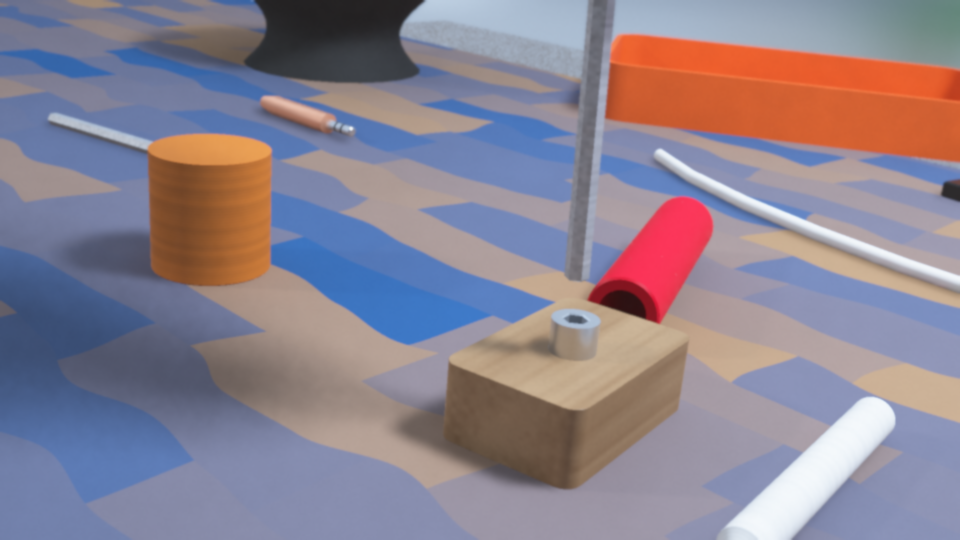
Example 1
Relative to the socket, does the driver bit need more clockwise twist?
No.
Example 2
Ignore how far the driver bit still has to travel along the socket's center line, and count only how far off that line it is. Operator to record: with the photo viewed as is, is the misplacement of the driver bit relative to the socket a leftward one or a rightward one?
Leftward
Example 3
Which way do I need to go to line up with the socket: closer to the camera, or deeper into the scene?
Deeper into the scene.
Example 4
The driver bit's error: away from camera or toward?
Toward the camera.
